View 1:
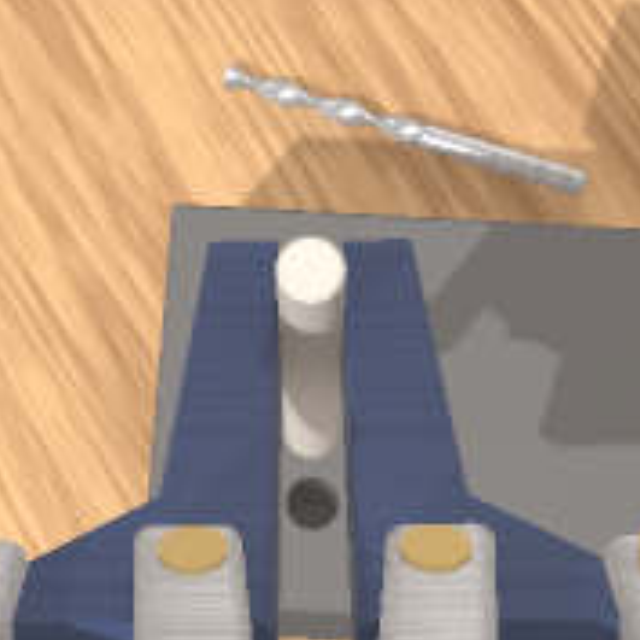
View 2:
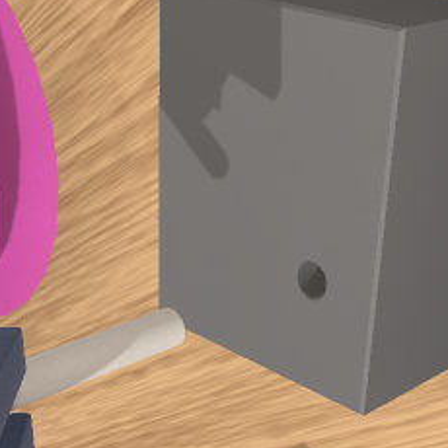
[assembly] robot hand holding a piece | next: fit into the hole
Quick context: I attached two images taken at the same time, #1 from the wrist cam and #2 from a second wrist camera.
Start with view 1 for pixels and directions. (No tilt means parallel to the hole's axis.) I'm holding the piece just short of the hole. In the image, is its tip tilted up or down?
Down
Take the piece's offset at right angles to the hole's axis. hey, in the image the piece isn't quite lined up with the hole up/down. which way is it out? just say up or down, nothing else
up
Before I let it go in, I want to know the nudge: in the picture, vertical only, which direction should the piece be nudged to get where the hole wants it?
Down
